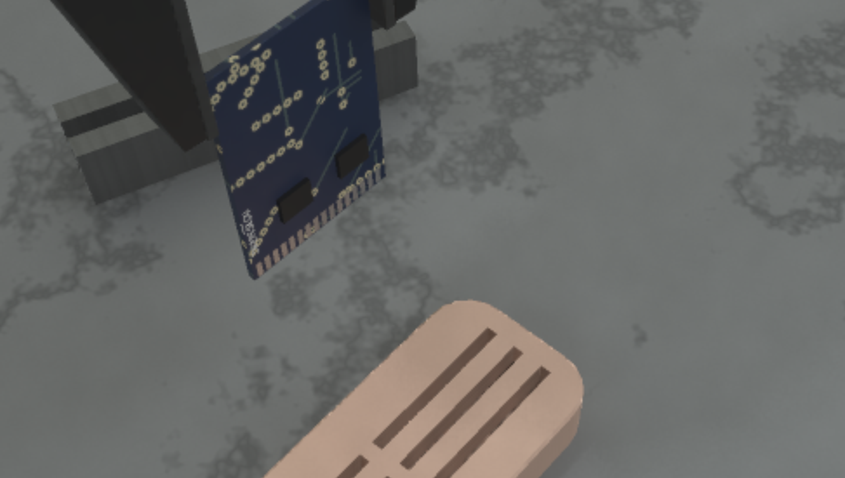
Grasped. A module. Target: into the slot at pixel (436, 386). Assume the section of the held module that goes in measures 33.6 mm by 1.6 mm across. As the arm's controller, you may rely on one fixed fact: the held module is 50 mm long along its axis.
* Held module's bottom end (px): (319, 225)
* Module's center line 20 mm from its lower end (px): (307, 153)
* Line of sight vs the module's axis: 39°
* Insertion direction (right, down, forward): [-0.03, 0.50, 0.86]
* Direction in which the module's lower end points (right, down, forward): [-0.02, 0.52, 0.85]
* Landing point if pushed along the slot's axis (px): (332, 303)
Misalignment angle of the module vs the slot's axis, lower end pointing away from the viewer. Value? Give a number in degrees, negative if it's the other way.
-1
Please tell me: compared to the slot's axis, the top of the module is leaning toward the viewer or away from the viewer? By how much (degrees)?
1° away
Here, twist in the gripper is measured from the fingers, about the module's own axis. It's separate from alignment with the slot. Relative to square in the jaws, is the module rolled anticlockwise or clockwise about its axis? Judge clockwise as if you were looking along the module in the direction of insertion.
Anticlockwise
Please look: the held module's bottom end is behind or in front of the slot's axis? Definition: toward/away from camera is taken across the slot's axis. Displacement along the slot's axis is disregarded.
Behind
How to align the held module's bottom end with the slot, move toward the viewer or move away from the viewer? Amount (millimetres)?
22 mm toward
